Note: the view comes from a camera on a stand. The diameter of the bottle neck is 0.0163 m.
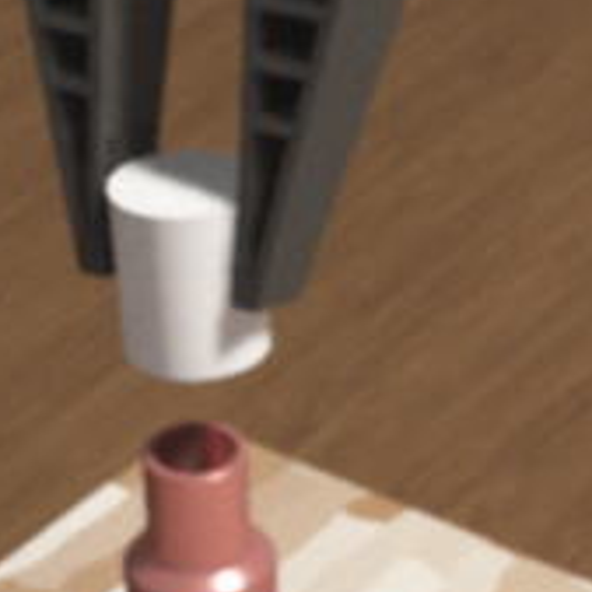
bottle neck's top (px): [194, 449]
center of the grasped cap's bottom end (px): [197, 346]
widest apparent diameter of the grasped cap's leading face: 144 px
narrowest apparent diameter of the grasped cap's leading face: 69 px
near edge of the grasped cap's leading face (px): [199, 381]
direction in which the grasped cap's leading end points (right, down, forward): [0.01, 0.84, 0.55]
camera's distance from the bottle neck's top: 57.8 cm
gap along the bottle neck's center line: 15.7 mm
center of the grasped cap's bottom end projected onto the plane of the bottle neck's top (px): [202, 431]

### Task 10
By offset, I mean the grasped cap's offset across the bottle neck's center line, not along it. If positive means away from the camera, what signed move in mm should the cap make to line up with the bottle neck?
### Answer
-4.8 mm

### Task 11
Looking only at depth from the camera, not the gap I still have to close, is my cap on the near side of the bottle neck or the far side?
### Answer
It's on the far side.

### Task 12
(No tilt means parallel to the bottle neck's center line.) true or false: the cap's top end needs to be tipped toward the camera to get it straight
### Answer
true

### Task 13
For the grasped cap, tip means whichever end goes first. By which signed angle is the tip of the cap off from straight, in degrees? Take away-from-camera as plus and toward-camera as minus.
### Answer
-5°

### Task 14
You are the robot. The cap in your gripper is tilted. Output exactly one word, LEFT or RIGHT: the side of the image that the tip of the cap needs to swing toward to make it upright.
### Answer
LEFT

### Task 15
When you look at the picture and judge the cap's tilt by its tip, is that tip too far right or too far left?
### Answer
The tip is too far right.
